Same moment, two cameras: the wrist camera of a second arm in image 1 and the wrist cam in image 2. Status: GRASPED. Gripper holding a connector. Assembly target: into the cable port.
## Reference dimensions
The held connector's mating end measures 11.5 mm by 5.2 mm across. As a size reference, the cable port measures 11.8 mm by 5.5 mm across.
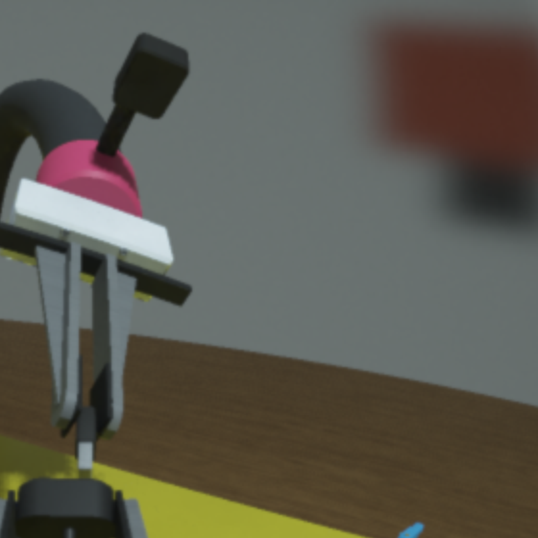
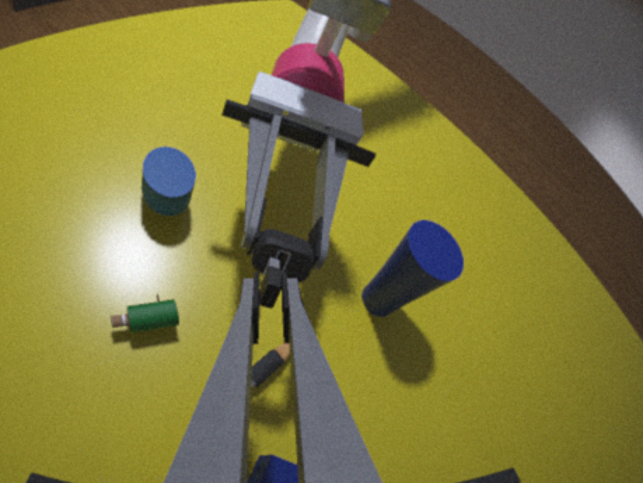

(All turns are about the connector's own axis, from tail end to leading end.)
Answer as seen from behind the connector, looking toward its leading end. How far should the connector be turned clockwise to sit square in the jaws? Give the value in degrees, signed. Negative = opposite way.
-20

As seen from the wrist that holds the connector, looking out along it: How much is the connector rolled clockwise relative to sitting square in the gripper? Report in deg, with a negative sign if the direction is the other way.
+20

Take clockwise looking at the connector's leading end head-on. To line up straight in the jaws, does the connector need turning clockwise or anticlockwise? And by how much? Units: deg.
20° clockwise

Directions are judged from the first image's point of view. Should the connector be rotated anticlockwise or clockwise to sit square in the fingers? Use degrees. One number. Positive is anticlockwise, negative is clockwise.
-20

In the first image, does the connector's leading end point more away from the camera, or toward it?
toward
